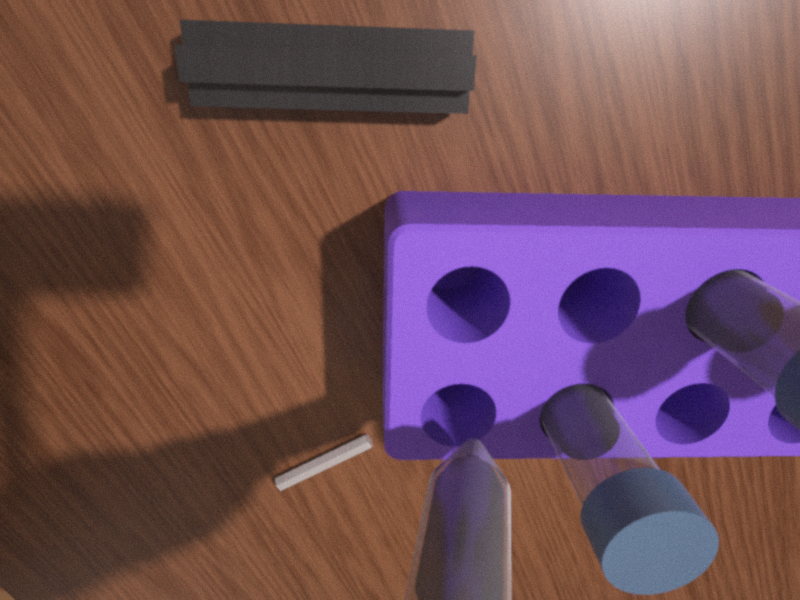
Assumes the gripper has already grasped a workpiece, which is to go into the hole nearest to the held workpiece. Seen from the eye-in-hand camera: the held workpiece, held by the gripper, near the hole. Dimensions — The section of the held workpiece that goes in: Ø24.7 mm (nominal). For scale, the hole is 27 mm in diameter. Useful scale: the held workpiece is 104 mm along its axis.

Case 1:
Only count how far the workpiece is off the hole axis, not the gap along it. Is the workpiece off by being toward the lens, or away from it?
Away from the lens, 6.8 mm.
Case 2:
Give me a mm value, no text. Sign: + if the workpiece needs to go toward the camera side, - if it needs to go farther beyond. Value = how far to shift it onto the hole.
6.8
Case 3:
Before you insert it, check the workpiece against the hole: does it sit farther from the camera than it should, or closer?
Farther
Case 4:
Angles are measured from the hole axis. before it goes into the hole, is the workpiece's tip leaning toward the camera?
no
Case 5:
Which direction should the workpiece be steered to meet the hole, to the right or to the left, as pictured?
It should be steered to the left.
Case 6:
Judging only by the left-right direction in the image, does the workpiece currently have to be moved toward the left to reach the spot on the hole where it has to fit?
Yes
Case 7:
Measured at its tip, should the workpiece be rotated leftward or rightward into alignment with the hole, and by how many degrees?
Leftward, 13°
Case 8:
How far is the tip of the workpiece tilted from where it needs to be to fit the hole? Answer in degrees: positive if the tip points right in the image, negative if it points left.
+13°
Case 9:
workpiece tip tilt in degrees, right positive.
13
